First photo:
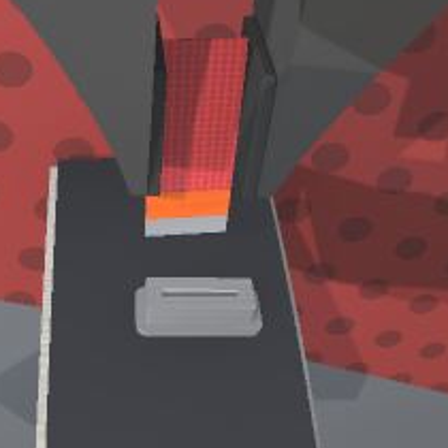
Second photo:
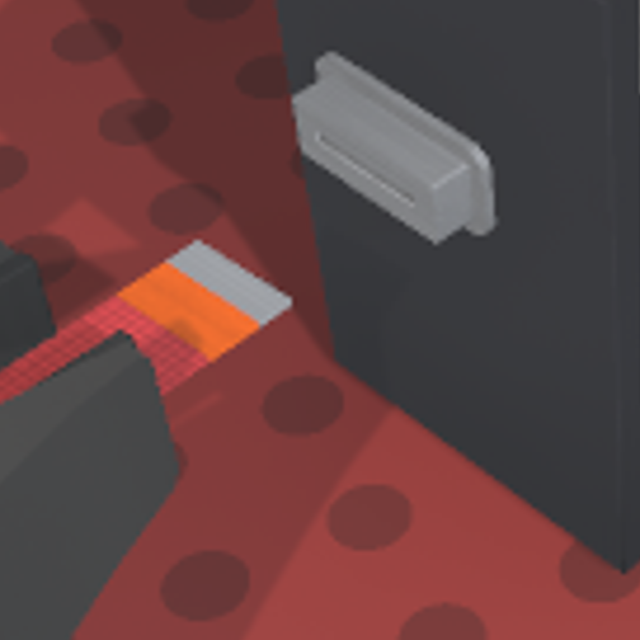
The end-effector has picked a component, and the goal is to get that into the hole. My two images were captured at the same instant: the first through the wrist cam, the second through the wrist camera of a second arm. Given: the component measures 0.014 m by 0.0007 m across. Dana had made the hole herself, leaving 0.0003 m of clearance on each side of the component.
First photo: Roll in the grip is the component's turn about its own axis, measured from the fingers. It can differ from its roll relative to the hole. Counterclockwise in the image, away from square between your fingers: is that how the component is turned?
Yes

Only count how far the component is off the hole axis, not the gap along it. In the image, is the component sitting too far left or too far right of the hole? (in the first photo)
Left

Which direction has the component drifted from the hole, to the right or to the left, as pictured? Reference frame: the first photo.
It has drifted to the left.

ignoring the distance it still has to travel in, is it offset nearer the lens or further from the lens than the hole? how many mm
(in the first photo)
nearer the lens, 2.9 mm

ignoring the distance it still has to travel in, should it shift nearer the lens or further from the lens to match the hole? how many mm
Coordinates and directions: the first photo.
further from the lens, 2.9 mm

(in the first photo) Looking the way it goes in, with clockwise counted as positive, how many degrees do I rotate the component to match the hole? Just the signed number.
+5

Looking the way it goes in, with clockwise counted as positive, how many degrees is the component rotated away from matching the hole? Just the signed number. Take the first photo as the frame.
-5

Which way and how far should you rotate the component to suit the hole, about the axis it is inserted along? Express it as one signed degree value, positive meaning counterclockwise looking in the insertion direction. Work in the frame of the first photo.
-5°
